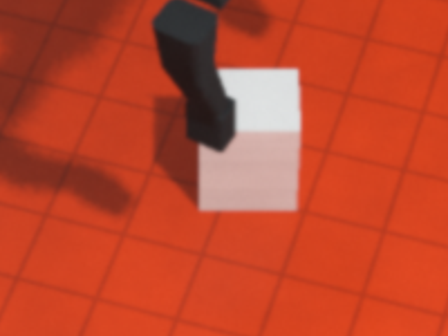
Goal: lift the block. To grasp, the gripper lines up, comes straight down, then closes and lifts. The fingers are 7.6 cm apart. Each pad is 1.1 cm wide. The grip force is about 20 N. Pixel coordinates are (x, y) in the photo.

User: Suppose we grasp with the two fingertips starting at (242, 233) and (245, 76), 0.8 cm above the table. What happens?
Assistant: It's held firmly, and lifts cleanly.
